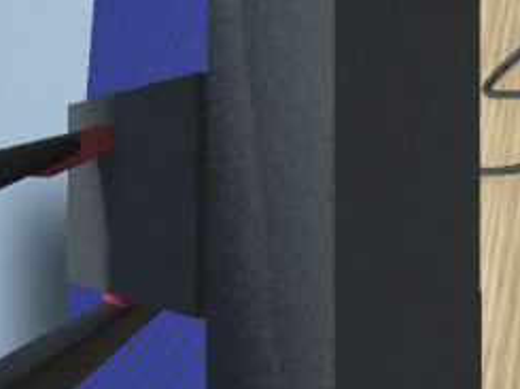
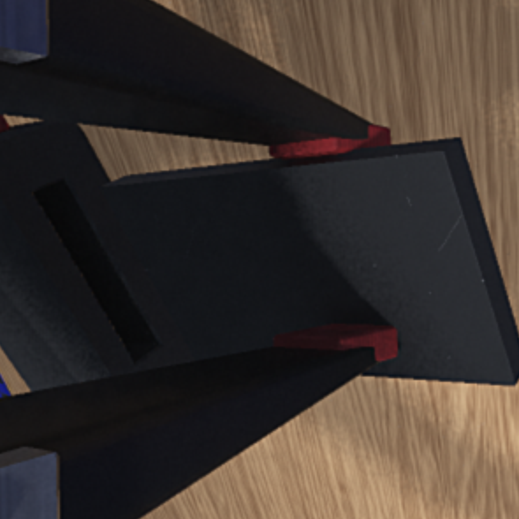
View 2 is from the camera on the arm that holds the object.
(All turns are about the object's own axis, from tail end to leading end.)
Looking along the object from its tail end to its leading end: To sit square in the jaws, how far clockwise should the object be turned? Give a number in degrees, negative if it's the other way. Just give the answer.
27
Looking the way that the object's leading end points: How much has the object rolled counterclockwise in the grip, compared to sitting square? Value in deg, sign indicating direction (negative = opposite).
27
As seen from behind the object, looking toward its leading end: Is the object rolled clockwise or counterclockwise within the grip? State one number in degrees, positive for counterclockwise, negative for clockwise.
27
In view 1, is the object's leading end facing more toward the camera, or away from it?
toward
